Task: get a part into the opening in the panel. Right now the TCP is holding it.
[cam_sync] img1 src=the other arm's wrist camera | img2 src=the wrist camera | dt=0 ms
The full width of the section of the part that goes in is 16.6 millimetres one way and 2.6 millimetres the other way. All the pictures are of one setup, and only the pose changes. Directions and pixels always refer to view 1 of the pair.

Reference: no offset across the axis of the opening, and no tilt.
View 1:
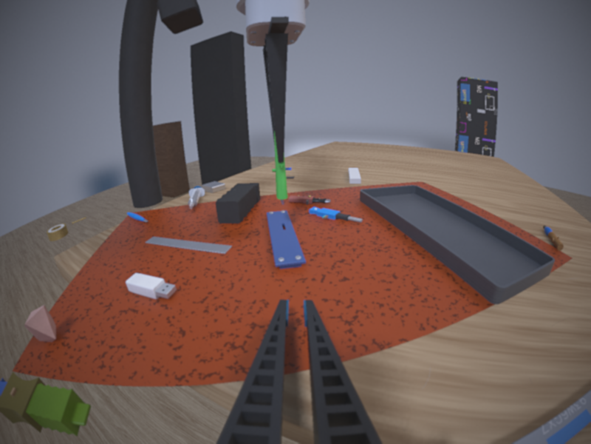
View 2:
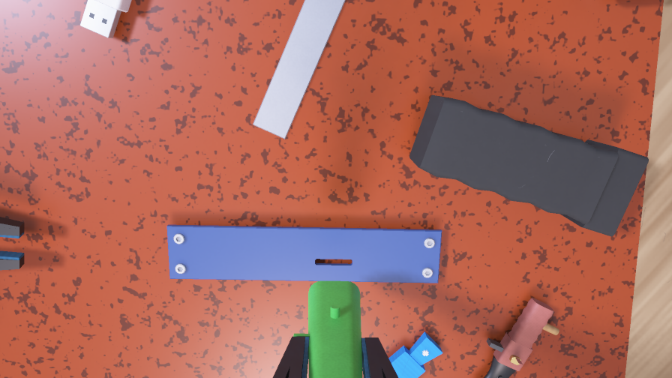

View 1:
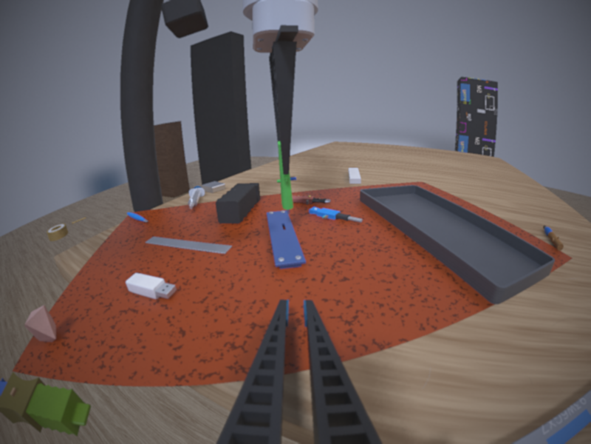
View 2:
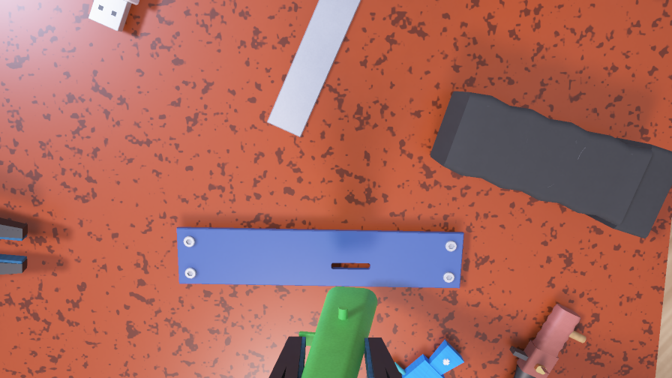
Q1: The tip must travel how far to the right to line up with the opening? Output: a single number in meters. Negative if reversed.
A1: -0.0052
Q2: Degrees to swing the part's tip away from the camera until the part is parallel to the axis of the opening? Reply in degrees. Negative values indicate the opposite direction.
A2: -9
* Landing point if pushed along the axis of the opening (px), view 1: (288, 225)
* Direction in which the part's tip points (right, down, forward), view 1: [0.06, 0.85, 0.53]
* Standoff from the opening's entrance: 0.0178 m

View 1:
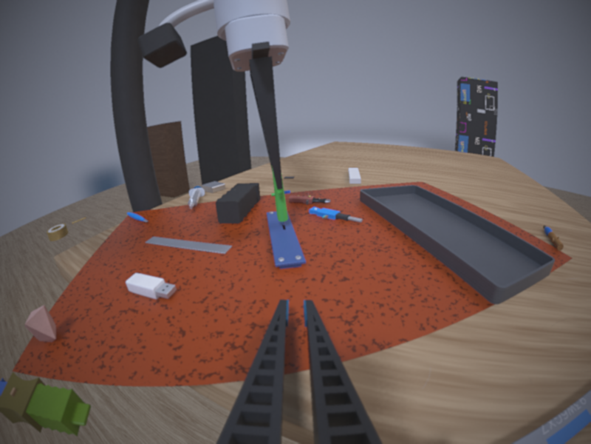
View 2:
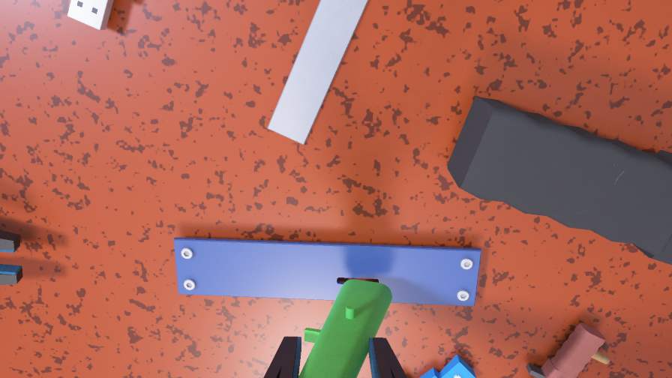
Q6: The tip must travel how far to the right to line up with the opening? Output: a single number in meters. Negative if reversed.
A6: +0.0005
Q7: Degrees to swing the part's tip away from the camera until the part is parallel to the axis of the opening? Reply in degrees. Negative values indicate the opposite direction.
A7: -13
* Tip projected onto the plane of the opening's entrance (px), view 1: (283, 224)
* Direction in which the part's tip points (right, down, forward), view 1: [0.07, 0.81, 0.59]
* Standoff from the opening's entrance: 0.0046 m

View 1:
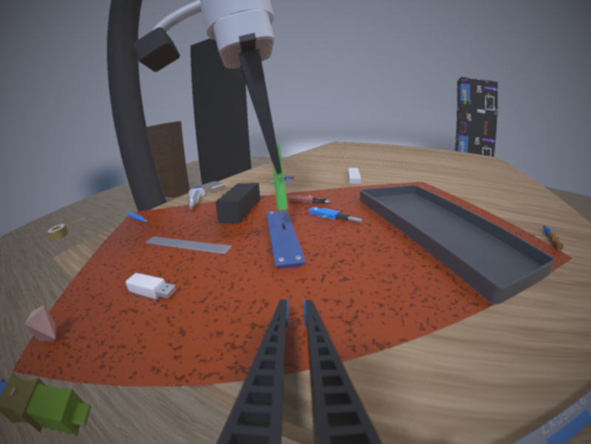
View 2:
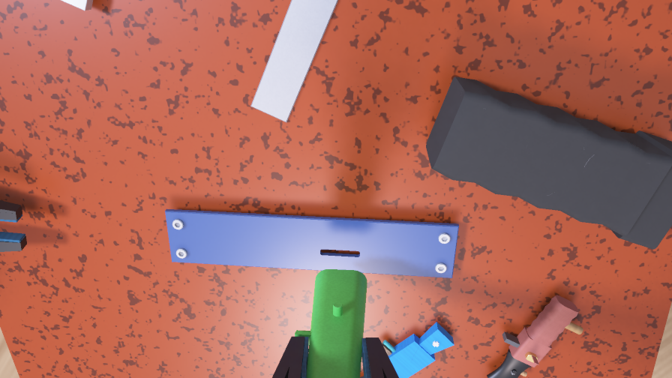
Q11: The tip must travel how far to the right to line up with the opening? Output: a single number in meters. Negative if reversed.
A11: +0.0001
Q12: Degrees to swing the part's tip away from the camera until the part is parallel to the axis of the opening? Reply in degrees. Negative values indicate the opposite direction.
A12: +1
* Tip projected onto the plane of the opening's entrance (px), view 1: (283, 225)
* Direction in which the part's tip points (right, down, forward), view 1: [0.09, 0.92, 0.37]
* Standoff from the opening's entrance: 0.0153 m

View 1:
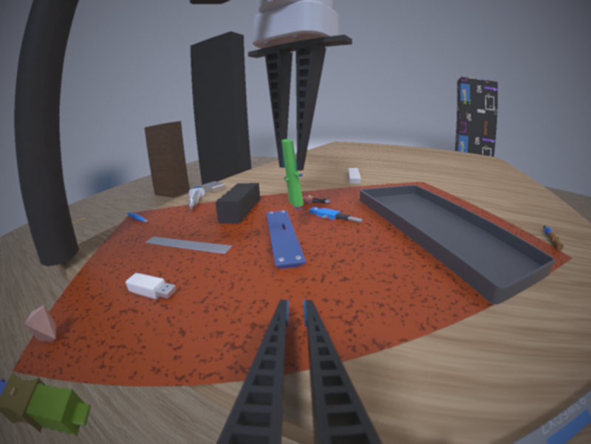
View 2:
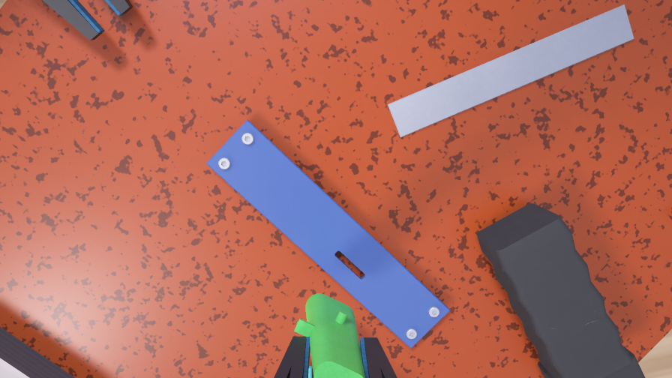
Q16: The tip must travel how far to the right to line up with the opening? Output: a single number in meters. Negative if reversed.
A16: -0.0148
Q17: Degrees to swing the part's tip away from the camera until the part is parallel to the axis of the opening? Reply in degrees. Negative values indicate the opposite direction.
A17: -7
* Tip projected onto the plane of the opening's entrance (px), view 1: (297, 224)
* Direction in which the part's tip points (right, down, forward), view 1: [0.13, 0.86, 0.50]
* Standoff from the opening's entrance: 0.0192 m
